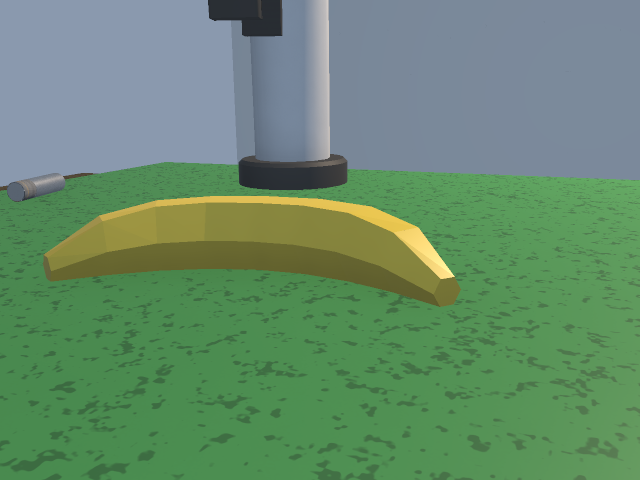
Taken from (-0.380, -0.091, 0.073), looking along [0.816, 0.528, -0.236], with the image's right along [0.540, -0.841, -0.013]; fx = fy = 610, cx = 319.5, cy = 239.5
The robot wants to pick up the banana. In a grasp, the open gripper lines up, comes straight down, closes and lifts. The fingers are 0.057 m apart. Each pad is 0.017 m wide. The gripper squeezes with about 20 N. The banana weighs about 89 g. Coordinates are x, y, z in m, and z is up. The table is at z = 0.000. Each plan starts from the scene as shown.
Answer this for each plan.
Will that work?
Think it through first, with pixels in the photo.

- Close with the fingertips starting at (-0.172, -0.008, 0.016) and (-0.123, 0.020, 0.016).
Open fingertips: (436, 248) and (420, 217)
Their height above the table: 0.016 m
Way in: a finger hits the banana at (414, 232).
Answer: No

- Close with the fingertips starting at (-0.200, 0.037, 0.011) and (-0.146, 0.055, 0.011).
Open fingertips: (293, 259) and (330, 227)
Their height above the table: 0.011 m
Way in: clear.
The fingers overlap it by 0.017 m from their tips.
Width at the pads: 0.035 m
Once gripped, the pads press on it about 5° from head-on.
Weight: about 89 g
Center of mass: (256, 239), 0.023 m horizontally from the middle of where it's gripped
The pads can hold that.
Answer: Yes

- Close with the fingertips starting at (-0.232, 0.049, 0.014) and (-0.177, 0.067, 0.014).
Open fingertips: (212, 269) and (268, 233)
Their height above the table: 0.014 m
Way in: a finger hits the banana at (262, 198).
Answer: No
